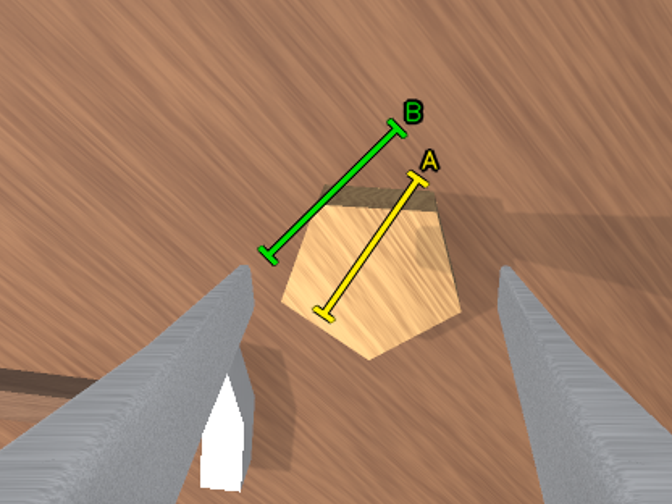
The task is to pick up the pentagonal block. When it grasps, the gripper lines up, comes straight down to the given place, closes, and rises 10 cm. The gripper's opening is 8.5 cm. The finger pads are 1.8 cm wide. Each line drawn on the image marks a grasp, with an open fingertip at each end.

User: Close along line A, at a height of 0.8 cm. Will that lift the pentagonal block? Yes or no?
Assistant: Yes
